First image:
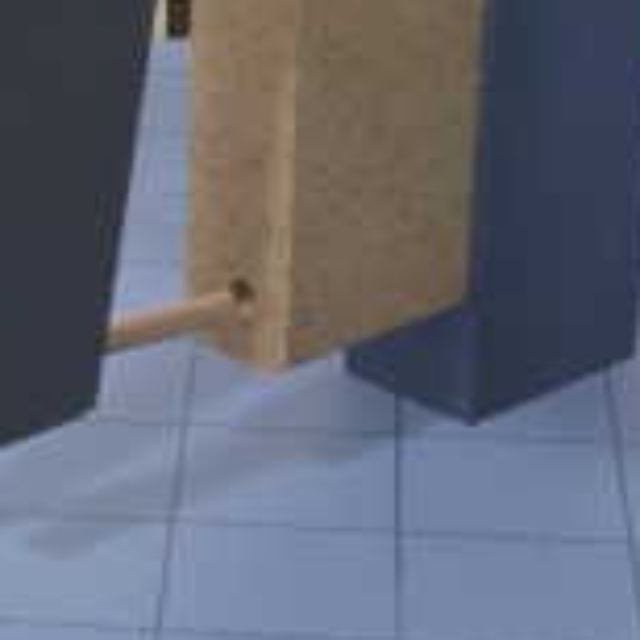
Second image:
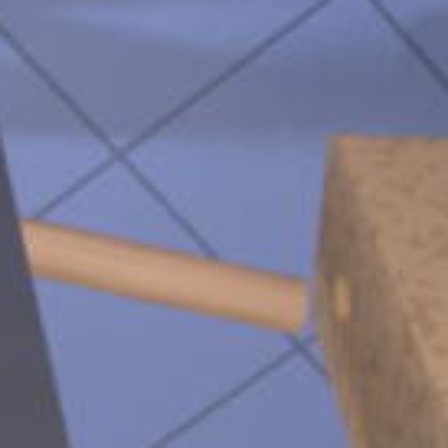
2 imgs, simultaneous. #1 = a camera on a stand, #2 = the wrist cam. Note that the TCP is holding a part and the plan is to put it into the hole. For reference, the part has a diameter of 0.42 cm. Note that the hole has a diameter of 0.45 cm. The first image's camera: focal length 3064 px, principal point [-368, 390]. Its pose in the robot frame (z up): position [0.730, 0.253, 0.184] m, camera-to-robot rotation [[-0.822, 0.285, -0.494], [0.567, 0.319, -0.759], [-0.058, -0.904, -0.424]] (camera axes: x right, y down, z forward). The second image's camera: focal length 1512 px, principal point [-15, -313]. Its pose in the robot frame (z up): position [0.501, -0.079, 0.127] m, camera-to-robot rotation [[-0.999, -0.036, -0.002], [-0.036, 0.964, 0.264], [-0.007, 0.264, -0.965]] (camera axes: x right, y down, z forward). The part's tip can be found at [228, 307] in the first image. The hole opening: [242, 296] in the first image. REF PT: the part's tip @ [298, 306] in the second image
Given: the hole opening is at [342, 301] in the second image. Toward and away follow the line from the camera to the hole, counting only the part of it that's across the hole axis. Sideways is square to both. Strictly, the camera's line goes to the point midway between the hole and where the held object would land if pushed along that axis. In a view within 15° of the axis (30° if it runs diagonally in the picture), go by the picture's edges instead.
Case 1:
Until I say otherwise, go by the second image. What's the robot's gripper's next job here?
Swing the part's rear end 10° toward the bottom of the picture and 6° to the far side, pivoting on its tip. Shift the part 0.8 mm to the near side. Then push it straight in.
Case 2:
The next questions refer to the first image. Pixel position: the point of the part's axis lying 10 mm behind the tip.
[160, 324]
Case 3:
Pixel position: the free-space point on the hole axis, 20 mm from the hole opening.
[125, 340]
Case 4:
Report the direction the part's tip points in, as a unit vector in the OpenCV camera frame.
[0.92, -0.23, 0.33]
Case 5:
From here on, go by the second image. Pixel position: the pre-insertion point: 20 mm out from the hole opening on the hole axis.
[86, 292]
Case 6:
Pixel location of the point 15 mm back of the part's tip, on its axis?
[113, 265]
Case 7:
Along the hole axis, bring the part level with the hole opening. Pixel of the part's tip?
[340, 307]
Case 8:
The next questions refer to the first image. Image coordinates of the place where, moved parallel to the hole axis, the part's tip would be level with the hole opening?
[247, 300]
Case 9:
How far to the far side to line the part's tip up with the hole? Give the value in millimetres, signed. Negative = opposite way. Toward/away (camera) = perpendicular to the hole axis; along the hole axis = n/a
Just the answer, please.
+0.5
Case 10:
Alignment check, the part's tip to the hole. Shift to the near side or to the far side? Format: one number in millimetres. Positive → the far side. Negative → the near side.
+0.5
